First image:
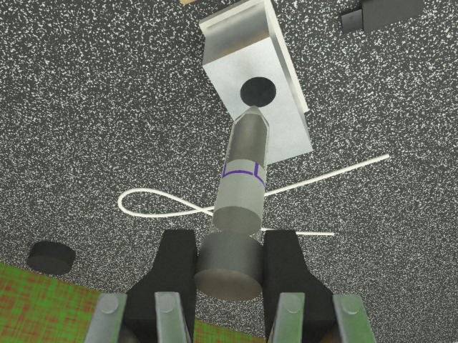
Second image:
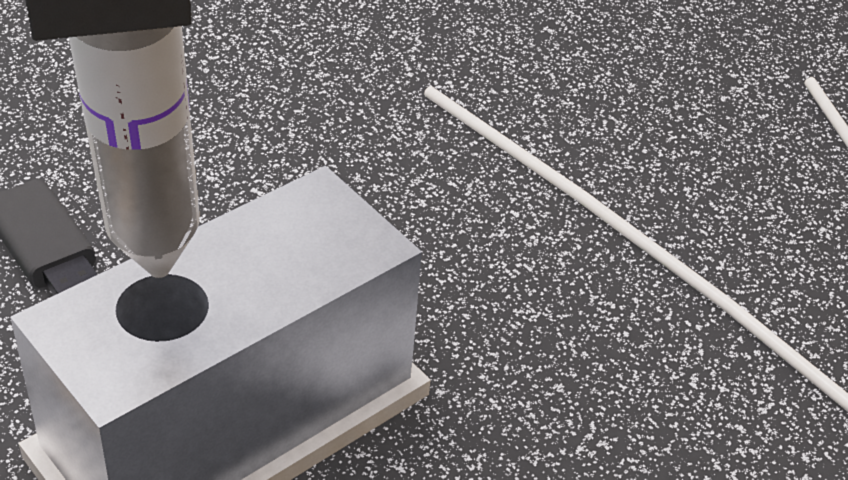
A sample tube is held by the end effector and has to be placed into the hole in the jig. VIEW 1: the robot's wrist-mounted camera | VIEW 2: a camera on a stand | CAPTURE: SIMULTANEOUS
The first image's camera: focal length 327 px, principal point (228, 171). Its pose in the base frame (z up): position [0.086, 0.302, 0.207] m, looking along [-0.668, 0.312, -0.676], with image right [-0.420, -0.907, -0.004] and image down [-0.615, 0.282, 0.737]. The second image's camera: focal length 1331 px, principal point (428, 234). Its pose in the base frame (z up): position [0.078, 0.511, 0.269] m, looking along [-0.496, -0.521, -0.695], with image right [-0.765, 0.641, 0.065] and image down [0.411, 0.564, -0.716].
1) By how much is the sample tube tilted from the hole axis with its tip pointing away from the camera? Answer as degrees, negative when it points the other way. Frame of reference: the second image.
8
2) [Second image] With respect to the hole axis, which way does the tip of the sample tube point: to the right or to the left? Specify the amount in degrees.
Right, 1°
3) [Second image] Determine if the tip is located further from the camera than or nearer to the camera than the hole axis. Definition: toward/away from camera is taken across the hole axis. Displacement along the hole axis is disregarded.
Nearer
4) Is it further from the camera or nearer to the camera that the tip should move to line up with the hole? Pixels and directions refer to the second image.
Further
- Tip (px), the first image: (254, 109)
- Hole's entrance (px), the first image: (258, 92)
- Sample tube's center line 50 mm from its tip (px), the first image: (243, 178)
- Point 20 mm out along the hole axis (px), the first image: (260, 115)
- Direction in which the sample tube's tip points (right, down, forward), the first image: [0.14, -0.71, 0.69]
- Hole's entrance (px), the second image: (162, 307)
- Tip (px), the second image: (159, 268)
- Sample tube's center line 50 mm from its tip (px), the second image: (136, 104)
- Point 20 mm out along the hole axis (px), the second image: (155, 241)
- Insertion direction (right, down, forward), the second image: [-0.07, 0.72, 0.69]
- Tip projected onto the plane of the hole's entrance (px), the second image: (164, 316)
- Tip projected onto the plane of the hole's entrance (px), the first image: (252, 93)
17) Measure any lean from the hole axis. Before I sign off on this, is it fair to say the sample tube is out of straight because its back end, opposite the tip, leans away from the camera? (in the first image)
No
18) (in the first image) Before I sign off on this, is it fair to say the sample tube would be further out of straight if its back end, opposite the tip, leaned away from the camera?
No
